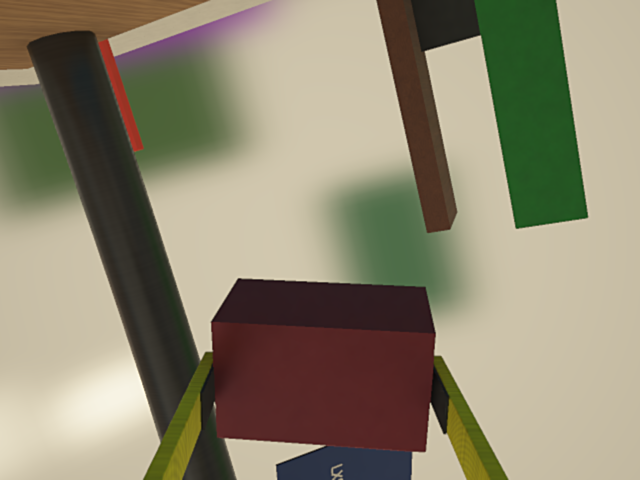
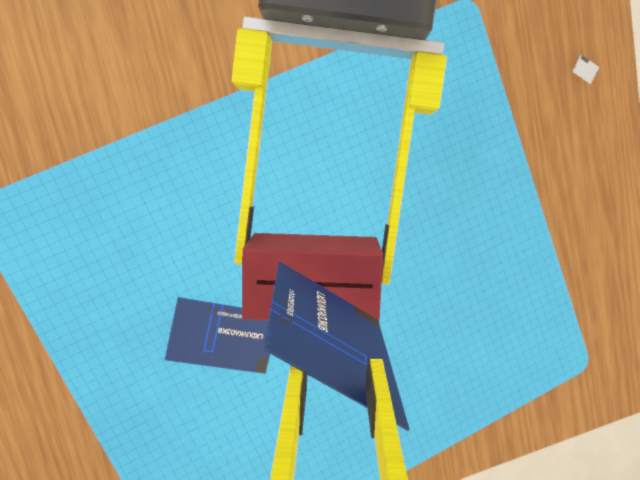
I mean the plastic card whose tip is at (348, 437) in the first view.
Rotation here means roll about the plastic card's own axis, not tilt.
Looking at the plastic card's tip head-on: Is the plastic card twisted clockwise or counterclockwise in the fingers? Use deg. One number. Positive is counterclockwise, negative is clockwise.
31

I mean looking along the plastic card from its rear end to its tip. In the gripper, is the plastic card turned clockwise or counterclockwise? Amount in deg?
Clockwise, 31°
